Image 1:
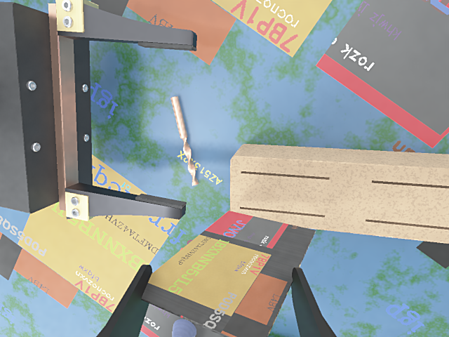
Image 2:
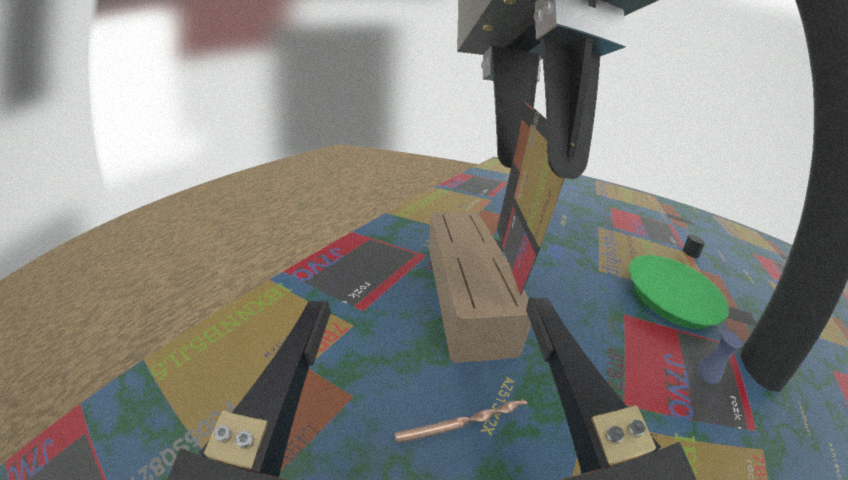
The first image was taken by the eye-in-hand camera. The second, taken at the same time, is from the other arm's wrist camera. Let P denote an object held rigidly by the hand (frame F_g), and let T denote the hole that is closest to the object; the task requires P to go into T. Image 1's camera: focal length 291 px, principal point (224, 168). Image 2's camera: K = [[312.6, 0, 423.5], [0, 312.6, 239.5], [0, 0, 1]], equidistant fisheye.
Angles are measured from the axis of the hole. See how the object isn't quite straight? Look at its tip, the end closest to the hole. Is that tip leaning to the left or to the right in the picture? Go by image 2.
Left

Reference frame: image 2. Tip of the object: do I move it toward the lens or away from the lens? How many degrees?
Toward the lens, 14°

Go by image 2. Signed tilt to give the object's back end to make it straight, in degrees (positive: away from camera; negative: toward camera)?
+14°

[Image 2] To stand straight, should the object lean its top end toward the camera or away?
away

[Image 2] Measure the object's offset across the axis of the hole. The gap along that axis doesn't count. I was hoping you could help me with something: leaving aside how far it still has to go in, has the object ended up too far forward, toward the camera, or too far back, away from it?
forward

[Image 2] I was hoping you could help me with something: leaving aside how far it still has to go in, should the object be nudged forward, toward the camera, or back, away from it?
back
